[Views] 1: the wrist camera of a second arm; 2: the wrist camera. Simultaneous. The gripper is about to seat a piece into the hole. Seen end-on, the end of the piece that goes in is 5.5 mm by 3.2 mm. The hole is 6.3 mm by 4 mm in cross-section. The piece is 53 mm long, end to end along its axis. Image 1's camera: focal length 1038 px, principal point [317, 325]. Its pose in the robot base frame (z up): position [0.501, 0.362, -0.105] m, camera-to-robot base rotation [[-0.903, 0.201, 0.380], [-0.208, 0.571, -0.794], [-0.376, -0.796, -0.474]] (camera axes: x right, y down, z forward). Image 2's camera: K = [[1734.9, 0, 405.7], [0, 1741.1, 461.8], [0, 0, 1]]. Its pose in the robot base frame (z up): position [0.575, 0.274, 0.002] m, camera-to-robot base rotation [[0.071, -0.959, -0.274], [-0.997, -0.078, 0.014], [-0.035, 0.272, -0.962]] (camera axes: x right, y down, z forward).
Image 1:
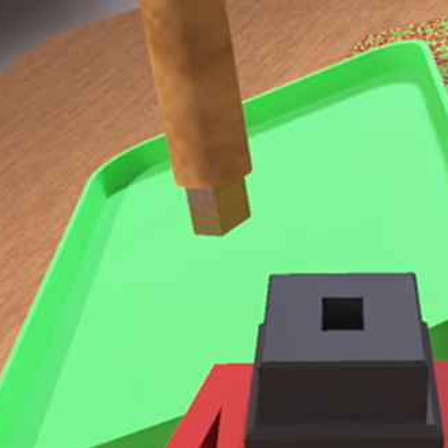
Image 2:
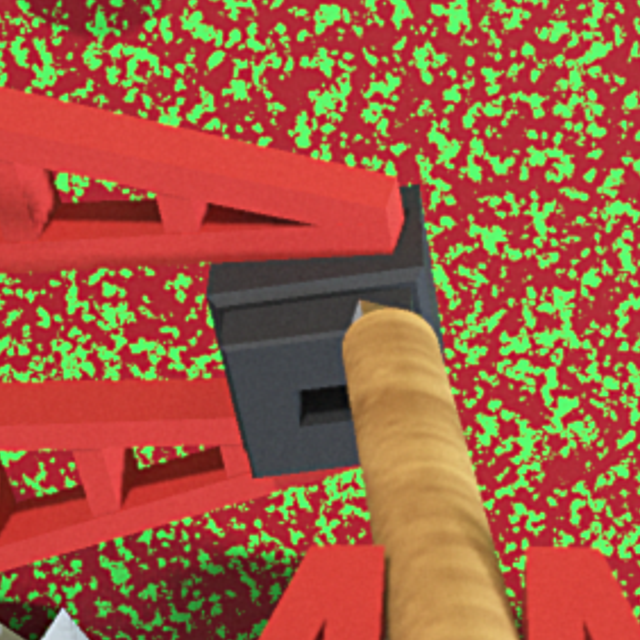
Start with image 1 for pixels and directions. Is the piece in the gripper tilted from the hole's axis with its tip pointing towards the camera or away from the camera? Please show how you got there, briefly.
If it were straight, the piece would be seen about 65° from end-on
It's seen about 71° from end-on
Its back end leans 71 - 65 = 6° away from the camera, so its tip points towards the camera
So: towards

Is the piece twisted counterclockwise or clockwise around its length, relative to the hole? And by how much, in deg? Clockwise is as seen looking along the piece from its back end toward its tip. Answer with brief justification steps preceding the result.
Across its tip, its midline runs from [209, 225] to [237, 227]
Matched to the hole, that would run from [206, 228] to [239, 224]
So it's rolled about 26° clockwise
So: clockwise, 26°

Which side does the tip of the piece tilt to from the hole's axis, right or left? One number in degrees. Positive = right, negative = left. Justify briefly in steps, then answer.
Tip at [223, 226]
20 mm back along its center line: [185, 15]
If it were straight, that would be at [207, 18]
The difference has a component of 23.9 px left
At about 11.37 px/mm, that's 23.9 / 11.37 = 2.1 mm
Its back end leans asin(2.1 / 20) = 6° that way, so its tip points right
So: 6

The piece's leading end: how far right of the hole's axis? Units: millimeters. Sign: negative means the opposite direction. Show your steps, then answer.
Tip at [223, 226], hole at [342, 313]
Gap along the axis ≈ 6.0 mm
Pushed straight in, it lands at [227, 280]
Its miss has a component of 113.8 px left
Scale that way ≈ 10.29 px/mm
Offset = 113.8 / 10.29 = 11.1 mm
So: -11.1

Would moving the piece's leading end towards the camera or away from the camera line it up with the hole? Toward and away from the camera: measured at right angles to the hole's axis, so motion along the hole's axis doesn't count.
towards

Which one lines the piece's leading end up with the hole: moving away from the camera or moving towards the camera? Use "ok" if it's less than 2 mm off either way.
towards
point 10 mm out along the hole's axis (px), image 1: [341, 216]
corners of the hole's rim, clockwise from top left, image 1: [321, 297], [363, 296], [364, 330], [321, 330]
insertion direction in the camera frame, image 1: [0.02, 0.86, 0.51]
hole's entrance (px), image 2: [329, 404]
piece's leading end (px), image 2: [384, 323]
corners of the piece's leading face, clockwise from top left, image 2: [359, 298], [421, 314], [410, 348], [348, 332]
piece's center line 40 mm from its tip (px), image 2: [441, 583]
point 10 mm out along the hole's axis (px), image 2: [327, 470]
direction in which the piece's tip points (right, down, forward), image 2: [-0.10, -0.49, 0.87]
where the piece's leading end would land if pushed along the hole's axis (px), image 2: [384, 286]

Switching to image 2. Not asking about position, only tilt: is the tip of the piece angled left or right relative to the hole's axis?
left

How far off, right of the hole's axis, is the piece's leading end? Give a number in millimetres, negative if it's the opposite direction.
4.8

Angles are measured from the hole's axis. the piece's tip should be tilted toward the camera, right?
yes
